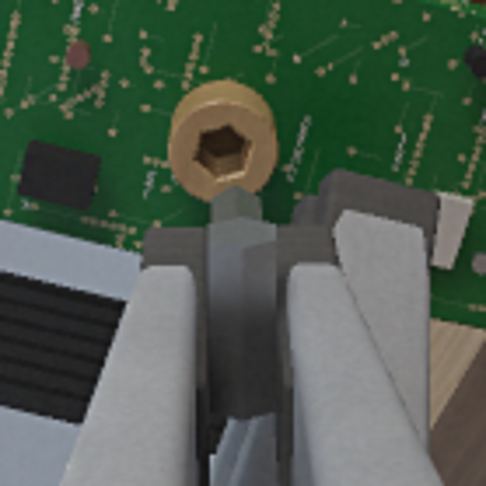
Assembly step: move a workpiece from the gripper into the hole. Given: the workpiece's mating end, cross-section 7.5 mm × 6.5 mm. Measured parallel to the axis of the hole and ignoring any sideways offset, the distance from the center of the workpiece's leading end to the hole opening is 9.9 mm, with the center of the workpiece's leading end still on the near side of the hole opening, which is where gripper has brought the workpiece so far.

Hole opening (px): (223, 153)
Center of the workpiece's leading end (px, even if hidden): (235, 209)
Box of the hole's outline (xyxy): [196, 128, 249, 178]
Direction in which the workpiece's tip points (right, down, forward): [-0.01, -0.25, 0.97]
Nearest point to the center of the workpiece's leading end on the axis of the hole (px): (223, 178)
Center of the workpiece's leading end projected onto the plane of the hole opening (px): (234, 182)
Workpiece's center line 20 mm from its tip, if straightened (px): (238, 273)
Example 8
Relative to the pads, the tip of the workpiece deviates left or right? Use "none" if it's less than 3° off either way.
none
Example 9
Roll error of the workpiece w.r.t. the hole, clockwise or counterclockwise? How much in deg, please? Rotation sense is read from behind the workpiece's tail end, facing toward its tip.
15° counterclockwise
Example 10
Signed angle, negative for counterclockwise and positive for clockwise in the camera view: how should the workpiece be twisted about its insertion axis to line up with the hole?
15°
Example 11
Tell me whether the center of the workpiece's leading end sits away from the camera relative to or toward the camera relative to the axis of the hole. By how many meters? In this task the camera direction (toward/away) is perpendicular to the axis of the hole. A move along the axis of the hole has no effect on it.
0.004 m away
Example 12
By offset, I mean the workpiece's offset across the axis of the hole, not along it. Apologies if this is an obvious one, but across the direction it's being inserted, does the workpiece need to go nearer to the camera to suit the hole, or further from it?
nearer
